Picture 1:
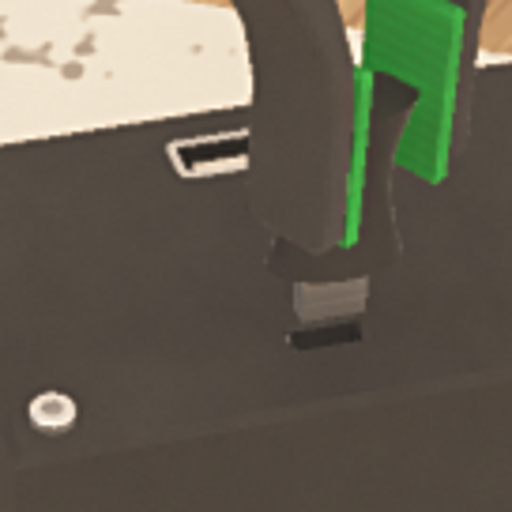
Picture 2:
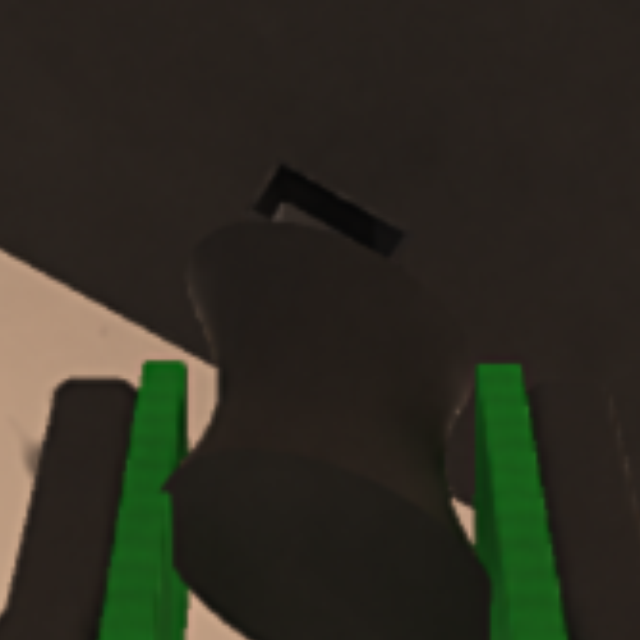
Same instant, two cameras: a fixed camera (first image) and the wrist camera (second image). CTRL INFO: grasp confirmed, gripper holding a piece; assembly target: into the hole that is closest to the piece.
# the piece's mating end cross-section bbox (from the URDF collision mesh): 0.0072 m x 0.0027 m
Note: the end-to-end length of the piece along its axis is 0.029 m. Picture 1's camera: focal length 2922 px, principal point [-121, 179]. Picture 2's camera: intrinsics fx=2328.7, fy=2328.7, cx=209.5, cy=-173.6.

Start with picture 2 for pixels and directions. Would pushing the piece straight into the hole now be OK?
Yes. It's lined up and straight, so guide it straight in.
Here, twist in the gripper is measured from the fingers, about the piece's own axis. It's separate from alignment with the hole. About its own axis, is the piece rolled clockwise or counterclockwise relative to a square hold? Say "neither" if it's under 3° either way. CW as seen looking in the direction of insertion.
clockwise
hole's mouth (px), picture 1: [325, 333]
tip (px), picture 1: [328, 309]
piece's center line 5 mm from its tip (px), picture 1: [331, 274]
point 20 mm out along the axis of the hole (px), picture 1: [338, 191]
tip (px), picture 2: [330, 254]
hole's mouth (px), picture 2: [328, 224]
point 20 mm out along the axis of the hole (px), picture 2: [329, 415]
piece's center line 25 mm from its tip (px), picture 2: [331, 520]
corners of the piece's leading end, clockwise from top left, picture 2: [283, 199], [405, 267], [377, 308], [256, 240]
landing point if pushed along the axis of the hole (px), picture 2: [330, 225]
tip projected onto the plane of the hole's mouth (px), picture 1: [326, 333]
